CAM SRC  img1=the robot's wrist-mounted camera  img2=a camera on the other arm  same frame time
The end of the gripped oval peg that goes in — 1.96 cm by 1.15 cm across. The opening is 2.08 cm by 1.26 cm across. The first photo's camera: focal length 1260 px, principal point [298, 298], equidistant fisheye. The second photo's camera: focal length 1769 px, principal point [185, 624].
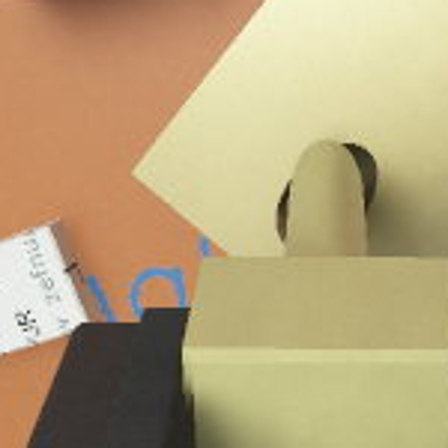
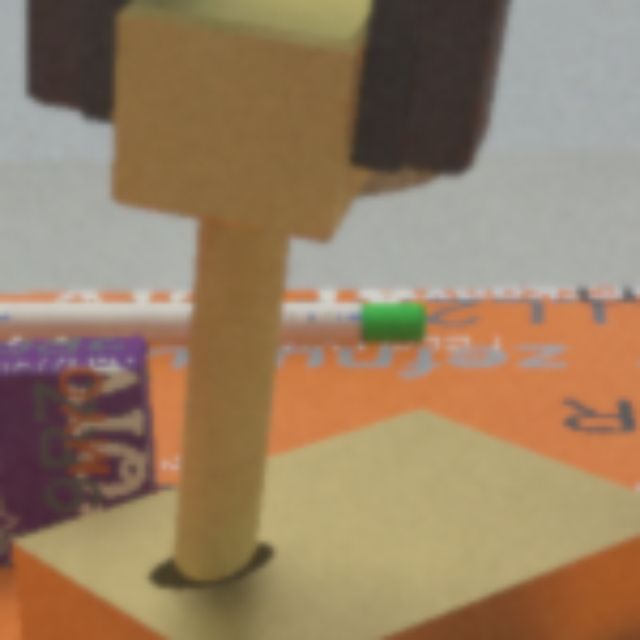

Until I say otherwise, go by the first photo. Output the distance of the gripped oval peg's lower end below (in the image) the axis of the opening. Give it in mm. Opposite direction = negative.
-0.7
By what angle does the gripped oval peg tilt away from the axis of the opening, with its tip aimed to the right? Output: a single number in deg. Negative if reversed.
-9
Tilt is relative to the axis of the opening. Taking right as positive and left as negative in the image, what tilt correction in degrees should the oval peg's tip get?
9°
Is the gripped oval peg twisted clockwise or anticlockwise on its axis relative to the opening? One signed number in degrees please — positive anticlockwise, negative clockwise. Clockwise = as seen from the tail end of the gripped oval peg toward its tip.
38
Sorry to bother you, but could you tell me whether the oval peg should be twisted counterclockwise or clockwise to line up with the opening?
Clockwise
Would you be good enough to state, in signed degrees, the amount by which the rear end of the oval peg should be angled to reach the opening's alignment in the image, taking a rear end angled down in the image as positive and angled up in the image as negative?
-7°
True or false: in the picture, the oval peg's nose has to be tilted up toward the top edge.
False
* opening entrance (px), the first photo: [326, 198]
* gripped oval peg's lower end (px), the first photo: [326, 198]
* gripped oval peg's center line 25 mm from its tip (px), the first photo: [326, 262]
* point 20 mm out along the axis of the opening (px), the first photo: [303, 230]
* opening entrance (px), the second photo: [212, 564]
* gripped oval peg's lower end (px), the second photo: [216, 542]
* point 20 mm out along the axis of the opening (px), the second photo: [205, 434]
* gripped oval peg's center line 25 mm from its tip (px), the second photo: [230, 389]
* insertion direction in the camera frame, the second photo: [0.05, 0.89, 0.46]
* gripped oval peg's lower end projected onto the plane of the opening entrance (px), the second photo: [217, 562]
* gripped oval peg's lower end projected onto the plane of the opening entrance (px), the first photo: [329, 194]
